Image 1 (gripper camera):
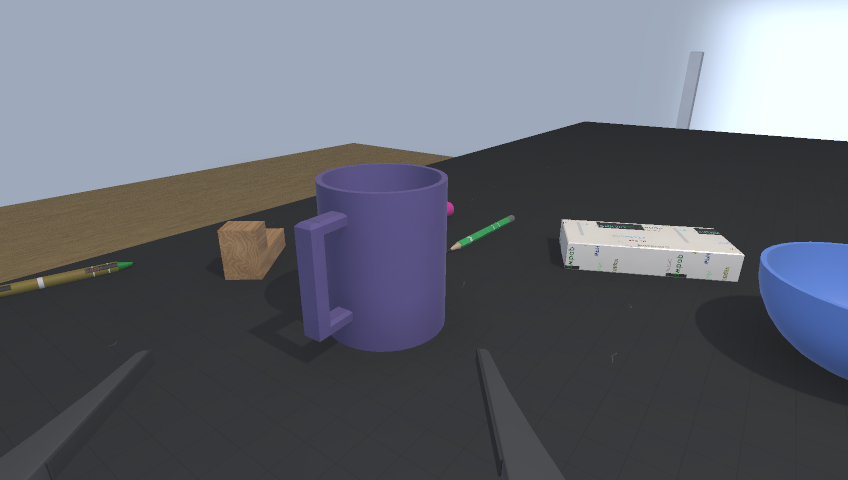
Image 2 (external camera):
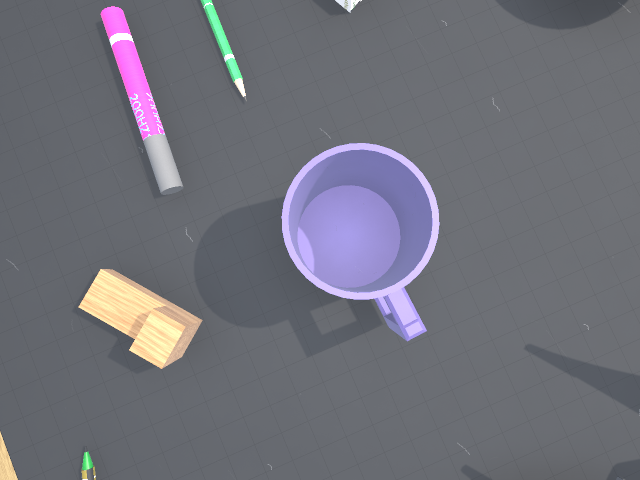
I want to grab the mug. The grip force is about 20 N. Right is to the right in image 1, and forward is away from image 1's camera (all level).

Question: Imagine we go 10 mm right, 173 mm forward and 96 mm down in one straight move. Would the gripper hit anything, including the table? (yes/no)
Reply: yes
